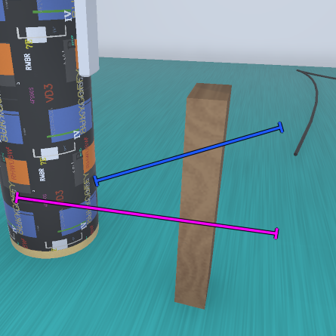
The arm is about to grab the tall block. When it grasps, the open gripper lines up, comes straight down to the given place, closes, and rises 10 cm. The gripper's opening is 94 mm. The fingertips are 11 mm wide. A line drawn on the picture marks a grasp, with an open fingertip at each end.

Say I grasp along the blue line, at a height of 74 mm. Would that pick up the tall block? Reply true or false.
true
